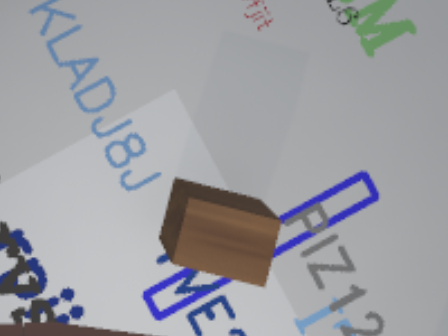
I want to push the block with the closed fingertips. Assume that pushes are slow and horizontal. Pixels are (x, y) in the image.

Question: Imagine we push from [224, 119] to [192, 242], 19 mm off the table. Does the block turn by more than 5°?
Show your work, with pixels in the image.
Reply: In the image, it goes mostly down.
The center of mass is at [217, 230]. Projected to the push's height, it's at [221, 235].
The push's line passes left of the center of mass.
Pushing down, left of the center of mass, turns it counterclockwise.
Answer: Yes.
